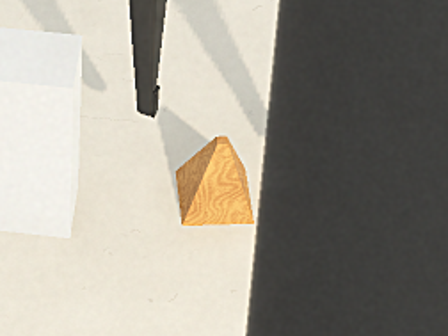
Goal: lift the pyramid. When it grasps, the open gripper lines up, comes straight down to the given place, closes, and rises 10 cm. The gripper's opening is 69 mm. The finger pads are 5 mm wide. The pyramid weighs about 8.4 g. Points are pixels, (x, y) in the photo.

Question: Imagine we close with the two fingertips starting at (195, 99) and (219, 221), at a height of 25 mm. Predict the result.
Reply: It's held firmly, and lifts cleanly.
